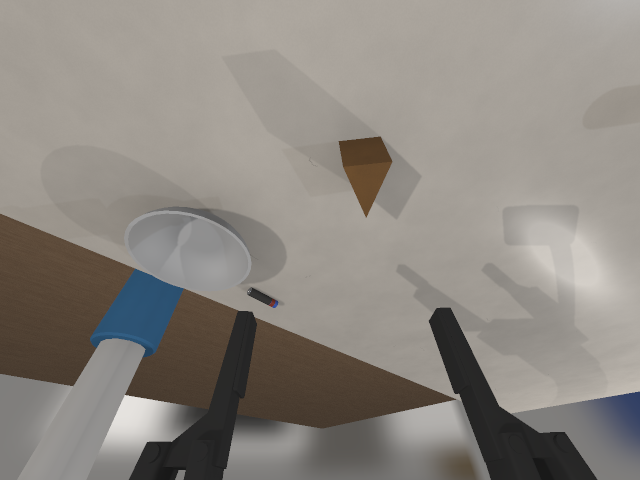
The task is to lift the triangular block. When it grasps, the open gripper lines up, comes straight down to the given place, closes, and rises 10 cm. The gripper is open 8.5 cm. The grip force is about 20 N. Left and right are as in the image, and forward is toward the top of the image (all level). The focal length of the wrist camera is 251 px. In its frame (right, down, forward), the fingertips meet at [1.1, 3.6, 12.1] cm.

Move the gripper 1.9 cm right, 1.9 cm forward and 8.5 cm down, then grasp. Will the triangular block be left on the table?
Yes.

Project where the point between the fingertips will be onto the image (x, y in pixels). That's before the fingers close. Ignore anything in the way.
[363, 185]

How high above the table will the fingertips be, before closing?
4.3 cm
